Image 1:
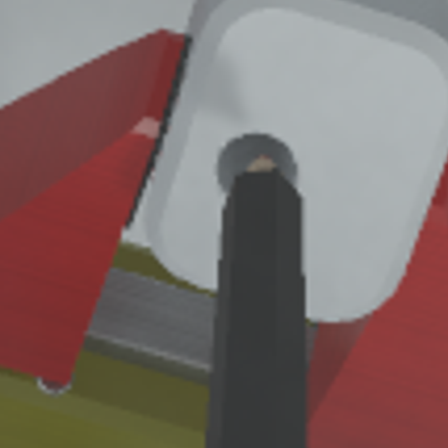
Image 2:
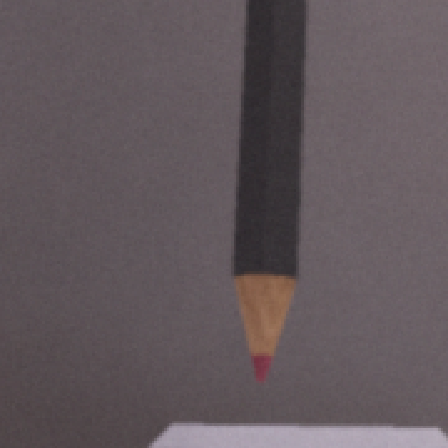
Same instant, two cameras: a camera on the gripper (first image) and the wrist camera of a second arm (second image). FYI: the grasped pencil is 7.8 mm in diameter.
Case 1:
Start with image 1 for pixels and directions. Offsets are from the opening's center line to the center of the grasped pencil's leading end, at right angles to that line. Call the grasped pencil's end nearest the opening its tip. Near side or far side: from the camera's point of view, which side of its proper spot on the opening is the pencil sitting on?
Near side

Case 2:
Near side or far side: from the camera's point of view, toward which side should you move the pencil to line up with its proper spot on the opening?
Far side
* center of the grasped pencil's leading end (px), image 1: (263, 157)
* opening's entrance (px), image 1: (256, 172)
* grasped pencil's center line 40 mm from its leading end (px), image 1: (258, 363)
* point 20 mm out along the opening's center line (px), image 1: (247, 262)
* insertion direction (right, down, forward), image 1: [0.02, -0.27, 0.96]
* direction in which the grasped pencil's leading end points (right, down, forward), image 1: [0.00, -0.26, 0.96]
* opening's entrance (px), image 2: (260, 425)
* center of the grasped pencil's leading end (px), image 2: (260, 381)
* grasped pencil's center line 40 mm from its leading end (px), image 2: (276, 23)
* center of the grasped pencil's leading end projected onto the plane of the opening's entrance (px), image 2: (260, 425)
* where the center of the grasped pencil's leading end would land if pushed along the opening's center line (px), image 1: (265, 140)
